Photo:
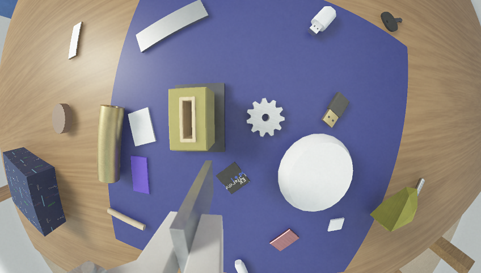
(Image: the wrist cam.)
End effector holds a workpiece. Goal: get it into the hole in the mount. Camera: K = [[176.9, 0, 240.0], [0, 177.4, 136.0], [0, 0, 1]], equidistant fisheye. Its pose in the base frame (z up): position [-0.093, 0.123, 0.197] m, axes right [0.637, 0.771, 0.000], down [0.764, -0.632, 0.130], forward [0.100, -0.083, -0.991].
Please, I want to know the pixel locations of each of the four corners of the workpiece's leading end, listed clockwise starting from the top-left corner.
(205, 160), (212, 160), (213, 192), (207, 192)

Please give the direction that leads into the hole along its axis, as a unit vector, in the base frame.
[0.00, 0.00, -1.00]

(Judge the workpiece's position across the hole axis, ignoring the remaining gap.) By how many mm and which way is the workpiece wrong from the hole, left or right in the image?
13.5 mm right

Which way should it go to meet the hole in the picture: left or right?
Left

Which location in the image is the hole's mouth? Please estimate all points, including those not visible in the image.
(187, 119)

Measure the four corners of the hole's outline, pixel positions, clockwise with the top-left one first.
(182, 100), (191, 100), (192, 138), (183, 138)

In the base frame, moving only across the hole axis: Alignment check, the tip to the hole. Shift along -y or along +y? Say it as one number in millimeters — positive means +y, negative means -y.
13.2

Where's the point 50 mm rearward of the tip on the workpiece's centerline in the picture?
(195, 219)

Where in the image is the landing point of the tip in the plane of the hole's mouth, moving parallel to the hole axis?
(209, 176)

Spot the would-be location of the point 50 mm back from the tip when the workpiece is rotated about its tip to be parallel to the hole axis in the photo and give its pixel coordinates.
(189, 219)

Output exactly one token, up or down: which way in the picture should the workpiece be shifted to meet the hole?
up

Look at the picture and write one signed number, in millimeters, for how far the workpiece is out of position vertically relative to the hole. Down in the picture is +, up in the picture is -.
+37.0 mm

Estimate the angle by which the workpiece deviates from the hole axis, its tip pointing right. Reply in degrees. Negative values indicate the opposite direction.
-2

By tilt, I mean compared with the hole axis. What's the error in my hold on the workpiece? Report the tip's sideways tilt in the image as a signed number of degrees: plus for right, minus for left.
-2°

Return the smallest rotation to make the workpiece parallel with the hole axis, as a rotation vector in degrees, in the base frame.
[2, -2, 0]

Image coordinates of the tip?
(209, 176)

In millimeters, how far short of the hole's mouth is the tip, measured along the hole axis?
0.2 mm

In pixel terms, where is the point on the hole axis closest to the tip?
(187, 119)
